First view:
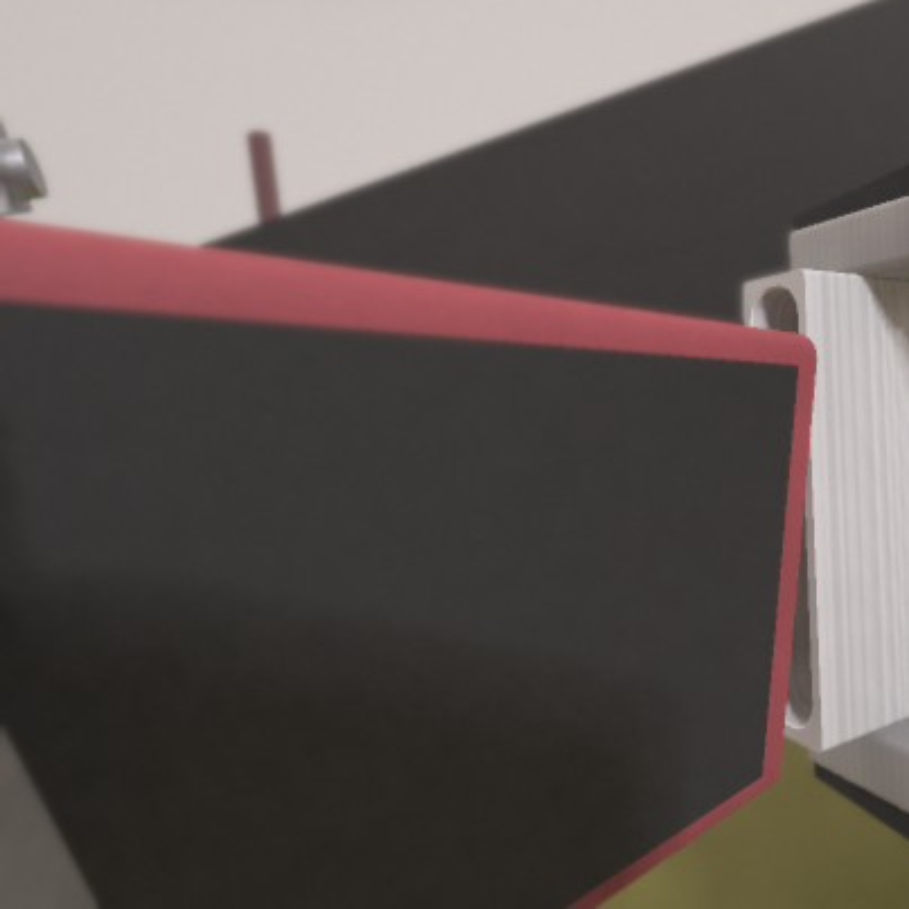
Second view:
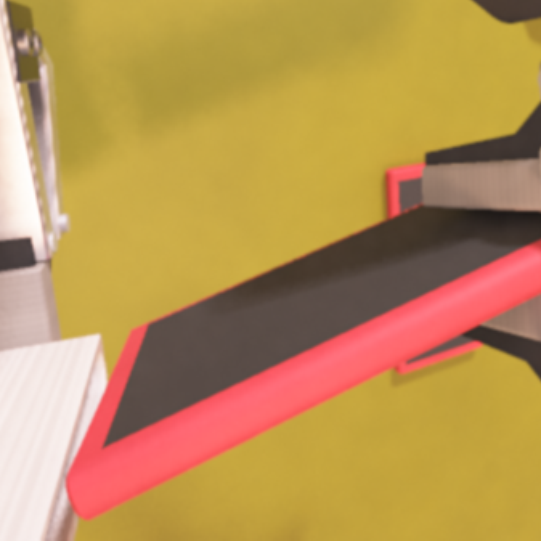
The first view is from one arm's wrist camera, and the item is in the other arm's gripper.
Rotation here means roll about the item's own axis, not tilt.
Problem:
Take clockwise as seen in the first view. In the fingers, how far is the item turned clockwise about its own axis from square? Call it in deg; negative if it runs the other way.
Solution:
-6.5

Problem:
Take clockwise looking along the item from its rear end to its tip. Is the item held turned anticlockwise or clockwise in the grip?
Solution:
Anticlockwise

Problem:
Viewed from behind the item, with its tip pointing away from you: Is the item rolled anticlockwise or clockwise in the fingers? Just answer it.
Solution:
Anticlockwise
